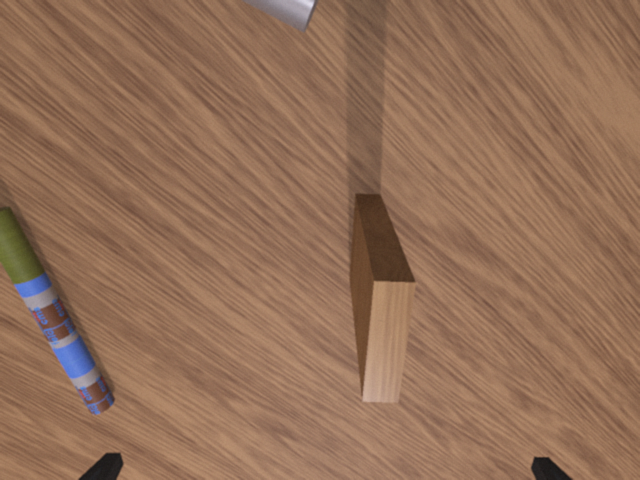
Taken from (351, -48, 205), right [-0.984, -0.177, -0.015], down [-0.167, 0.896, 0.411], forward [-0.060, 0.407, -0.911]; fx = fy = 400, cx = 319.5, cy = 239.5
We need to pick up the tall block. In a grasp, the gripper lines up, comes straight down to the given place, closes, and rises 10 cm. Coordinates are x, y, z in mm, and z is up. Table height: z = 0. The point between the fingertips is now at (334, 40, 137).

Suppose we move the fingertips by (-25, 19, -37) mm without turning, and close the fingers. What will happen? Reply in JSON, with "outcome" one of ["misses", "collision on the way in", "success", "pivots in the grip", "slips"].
{"outcome": "misses"}

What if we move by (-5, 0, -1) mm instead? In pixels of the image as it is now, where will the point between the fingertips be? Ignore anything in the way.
(347, 458)

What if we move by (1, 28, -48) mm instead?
(310, 395)
